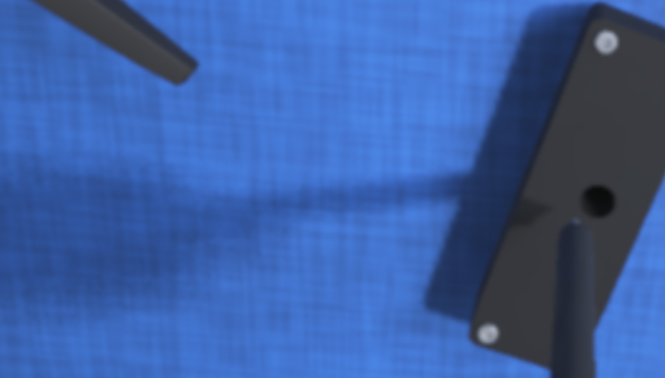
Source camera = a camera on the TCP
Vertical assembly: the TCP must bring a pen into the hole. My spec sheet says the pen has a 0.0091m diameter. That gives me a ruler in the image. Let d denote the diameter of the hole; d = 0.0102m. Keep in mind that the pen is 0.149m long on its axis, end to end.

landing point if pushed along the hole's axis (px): [575, 205]
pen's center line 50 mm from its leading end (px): [574, 302]
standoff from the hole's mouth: 10.8 mm
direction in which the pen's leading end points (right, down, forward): [-0.01, -0.36, 0.93]
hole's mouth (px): [597, 201]
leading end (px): [575, 220]
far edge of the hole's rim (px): [598, 218]
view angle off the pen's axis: 22 deg
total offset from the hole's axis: 6.3 mm
